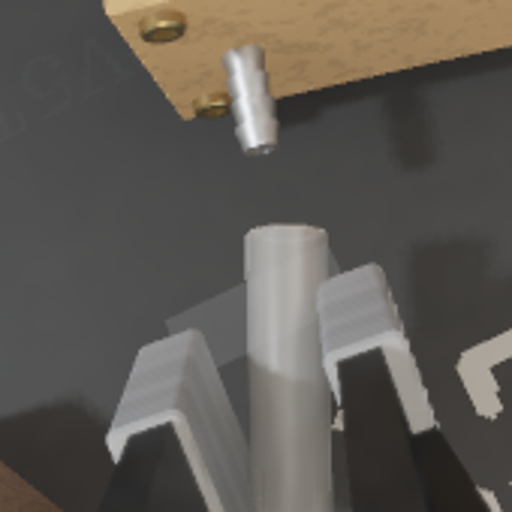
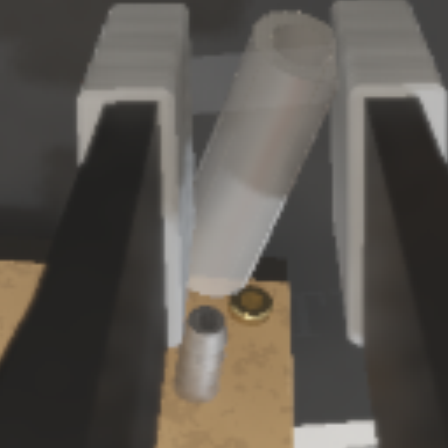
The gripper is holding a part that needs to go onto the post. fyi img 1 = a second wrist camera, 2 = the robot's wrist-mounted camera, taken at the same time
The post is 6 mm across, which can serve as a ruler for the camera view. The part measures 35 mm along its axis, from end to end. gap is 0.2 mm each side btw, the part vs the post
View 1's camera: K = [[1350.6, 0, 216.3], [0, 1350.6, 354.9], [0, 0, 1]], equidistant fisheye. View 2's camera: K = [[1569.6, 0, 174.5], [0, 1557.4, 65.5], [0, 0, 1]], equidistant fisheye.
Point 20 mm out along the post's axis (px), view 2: (225, 209)
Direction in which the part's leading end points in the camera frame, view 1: [-0.01, -0.99, 0.15]
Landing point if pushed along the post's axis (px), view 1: (269, 145)
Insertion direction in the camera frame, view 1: [-0.18, -0.97, 0.18]
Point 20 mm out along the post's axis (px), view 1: (291, 299)

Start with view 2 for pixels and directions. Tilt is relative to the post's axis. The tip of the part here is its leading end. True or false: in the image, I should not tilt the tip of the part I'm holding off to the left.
True

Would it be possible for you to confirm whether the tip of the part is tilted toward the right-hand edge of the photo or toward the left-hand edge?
It is tilted toward the left-hand edge.

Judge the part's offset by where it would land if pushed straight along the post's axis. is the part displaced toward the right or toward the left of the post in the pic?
toward the left
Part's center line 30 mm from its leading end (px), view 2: (287, 79)
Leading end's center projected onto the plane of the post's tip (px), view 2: (197, 326)
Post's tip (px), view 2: (206, 320)
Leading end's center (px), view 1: (286, 233)
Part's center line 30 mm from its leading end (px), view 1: (290, 474)
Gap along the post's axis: 11.8 mm
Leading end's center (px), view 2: (207, 263)
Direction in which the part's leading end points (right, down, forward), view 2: [-0.26, 0.72, 0.65]
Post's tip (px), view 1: (261, 150)

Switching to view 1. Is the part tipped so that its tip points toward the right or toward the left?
Its tip points toward the right.

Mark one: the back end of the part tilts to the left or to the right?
left
